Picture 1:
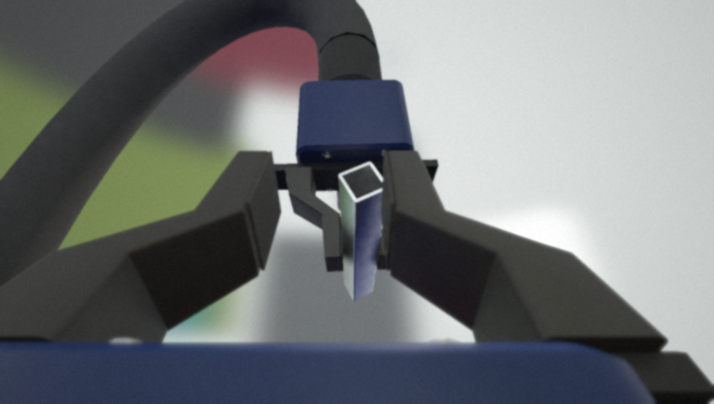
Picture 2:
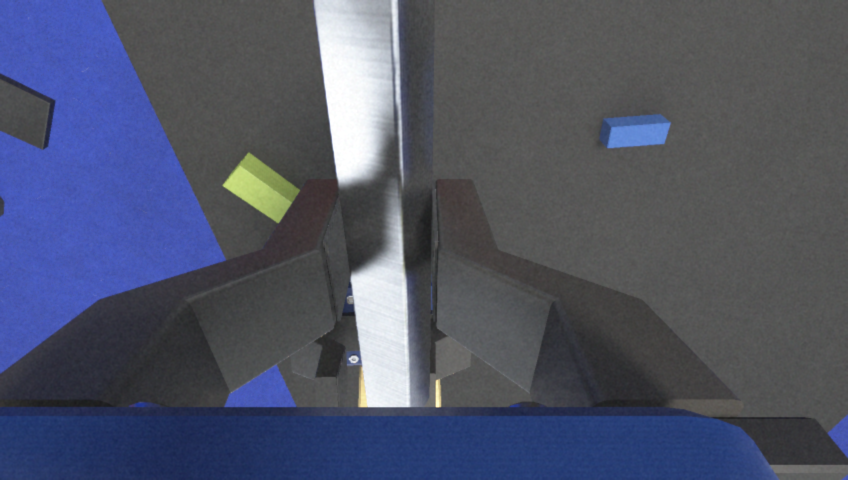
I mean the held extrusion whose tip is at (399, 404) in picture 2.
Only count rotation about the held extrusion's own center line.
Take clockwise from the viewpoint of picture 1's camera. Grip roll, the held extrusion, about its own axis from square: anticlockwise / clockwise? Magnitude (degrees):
25° anticlockwise
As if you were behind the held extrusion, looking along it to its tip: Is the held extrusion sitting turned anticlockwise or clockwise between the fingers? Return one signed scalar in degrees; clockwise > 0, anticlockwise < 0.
25
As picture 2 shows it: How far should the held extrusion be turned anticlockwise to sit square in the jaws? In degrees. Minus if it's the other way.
25
